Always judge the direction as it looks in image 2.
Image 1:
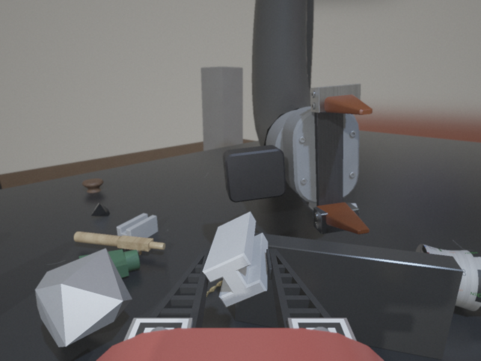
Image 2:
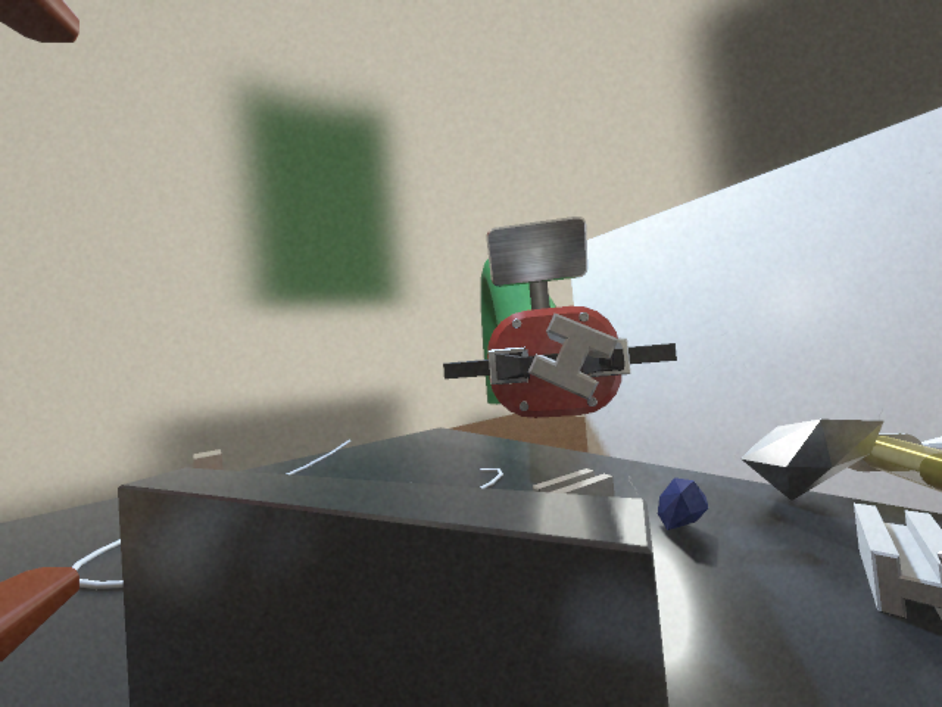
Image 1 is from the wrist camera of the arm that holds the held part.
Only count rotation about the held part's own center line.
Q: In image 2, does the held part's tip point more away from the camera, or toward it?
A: toward
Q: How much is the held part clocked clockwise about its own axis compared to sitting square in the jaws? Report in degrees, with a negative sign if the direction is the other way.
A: 29
